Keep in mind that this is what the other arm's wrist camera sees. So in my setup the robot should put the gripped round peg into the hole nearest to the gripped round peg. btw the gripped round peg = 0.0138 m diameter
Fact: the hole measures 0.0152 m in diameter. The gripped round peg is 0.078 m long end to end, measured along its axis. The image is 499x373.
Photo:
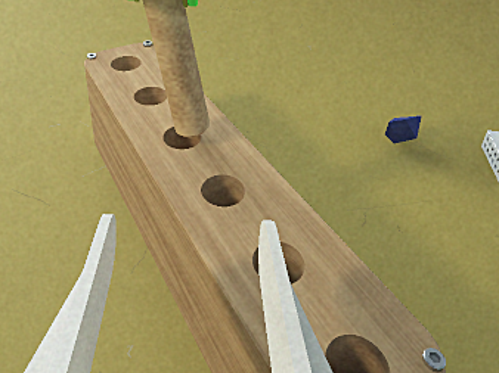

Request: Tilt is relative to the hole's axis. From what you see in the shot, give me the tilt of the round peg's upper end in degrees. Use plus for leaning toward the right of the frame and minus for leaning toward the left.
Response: -11°
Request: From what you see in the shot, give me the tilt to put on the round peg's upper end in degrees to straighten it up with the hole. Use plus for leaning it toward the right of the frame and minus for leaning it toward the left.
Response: 11°
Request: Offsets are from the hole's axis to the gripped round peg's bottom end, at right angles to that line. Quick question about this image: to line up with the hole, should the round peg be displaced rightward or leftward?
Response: It should be displaced leftward.
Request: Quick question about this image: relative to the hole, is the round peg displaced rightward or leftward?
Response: It's displaced rightward.
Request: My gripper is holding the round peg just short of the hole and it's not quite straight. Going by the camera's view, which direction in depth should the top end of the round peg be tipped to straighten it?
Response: Toward the camera
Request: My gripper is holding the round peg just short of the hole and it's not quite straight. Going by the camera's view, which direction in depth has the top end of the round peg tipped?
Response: Away from the camera
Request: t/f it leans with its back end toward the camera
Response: false
